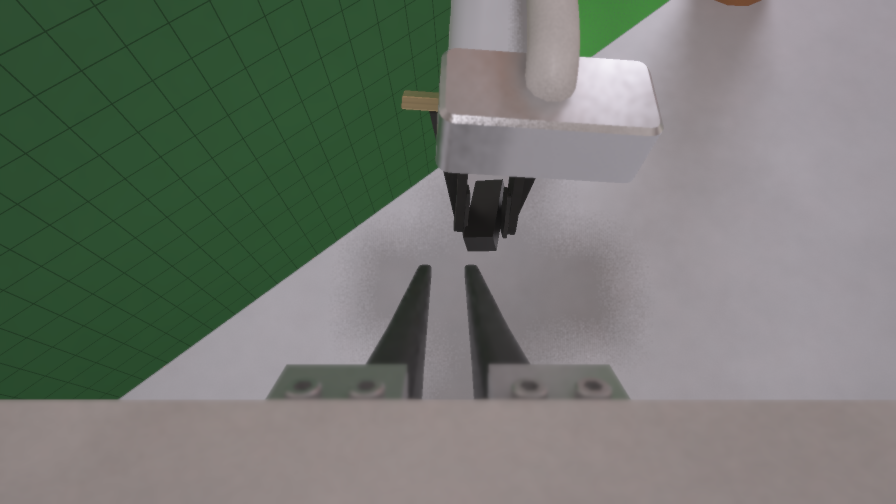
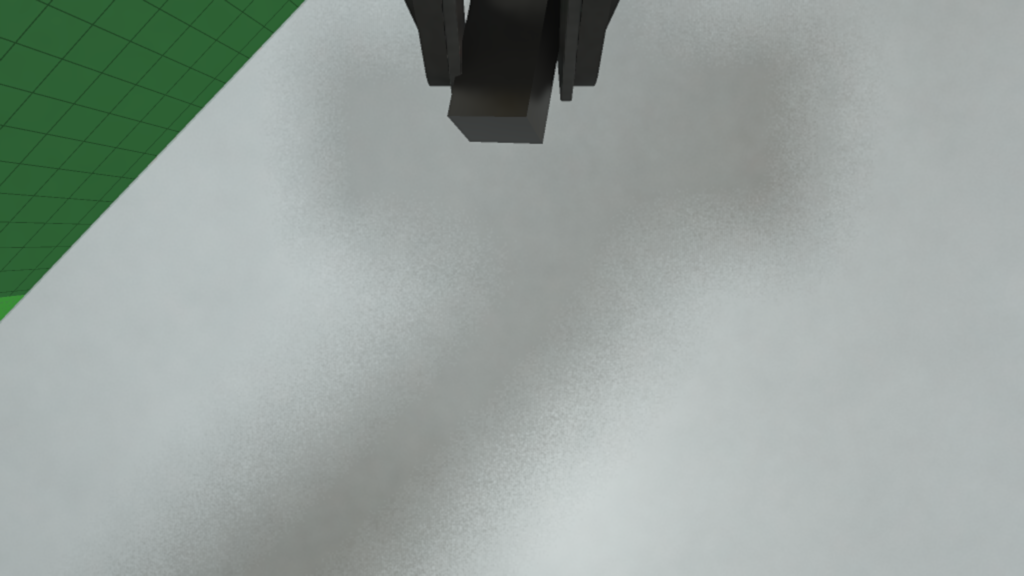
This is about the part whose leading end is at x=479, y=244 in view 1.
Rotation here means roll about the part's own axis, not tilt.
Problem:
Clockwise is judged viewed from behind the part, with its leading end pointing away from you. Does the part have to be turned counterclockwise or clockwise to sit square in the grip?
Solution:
counterclockwise
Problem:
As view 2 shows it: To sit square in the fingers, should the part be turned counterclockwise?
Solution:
no
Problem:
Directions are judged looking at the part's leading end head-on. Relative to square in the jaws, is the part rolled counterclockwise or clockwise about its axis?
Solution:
counterclockwise
